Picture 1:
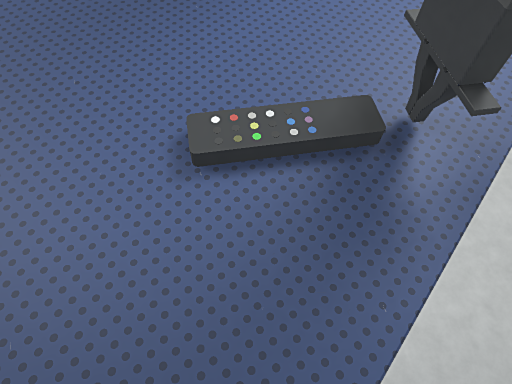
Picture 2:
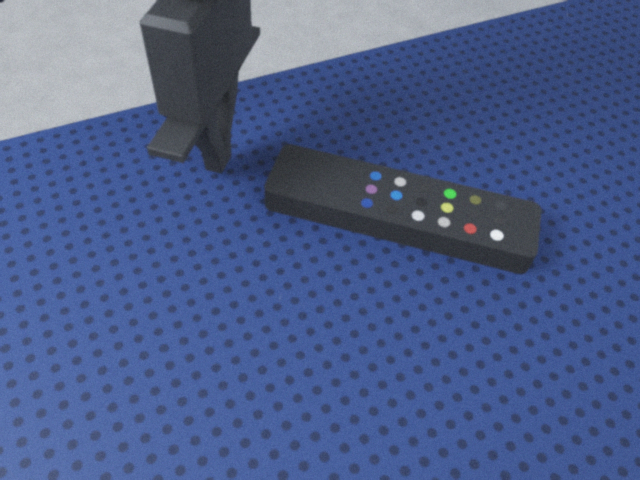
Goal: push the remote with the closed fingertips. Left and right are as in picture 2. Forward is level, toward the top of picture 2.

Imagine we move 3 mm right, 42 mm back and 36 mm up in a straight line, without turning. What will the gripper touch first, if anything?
Nothing
